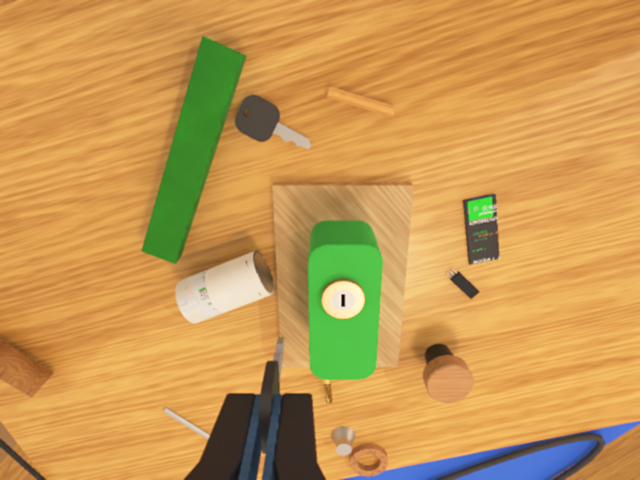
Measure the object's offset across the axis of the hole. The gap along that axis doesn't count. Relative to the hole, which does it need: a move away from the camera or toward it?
away

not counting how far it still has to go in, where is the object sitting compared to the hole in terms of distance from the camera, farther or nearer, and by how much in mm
nearer, 22.4 mm

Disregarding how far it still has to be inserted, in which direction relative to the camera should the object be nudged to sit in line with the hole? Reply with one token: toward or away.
away

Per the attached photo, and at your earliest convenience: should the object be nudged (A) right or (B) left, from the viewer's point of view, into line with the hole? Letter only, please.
A

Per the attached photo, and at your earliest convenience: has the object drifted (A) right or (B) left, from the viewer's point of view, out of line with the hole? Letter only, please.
B
